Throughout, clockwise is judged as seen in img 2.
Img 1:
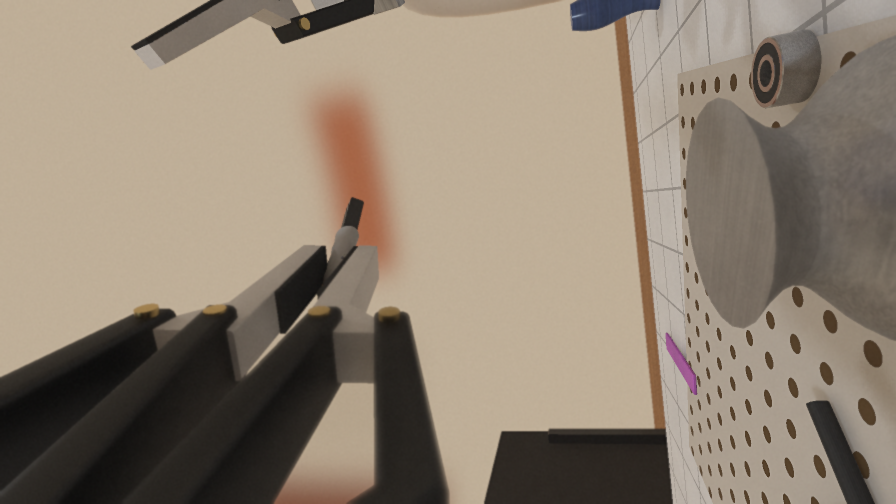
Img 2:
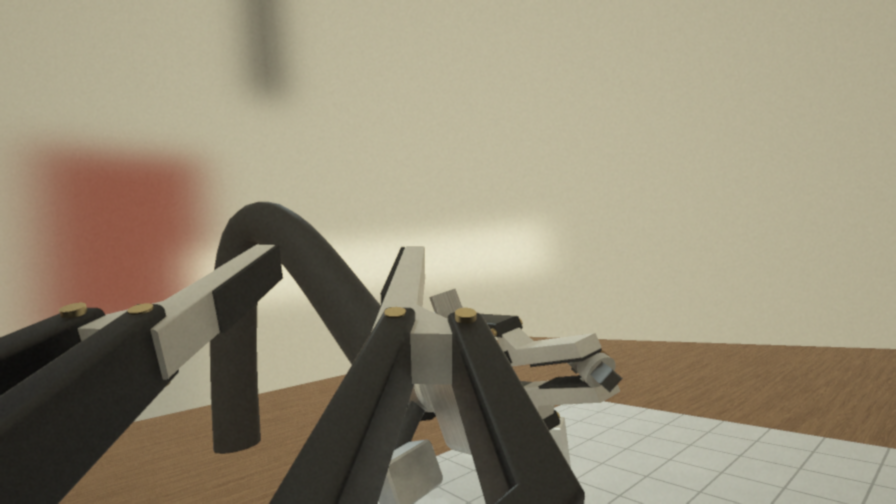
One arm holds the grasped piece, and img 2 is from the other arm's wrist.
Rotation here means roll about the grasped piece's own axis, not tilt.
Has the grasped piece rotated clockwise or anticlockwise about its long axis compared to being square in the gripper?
Anticlockwise
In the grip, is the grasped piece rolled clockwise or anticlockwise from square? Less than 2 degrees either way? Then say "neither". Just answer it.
Anticlockwise
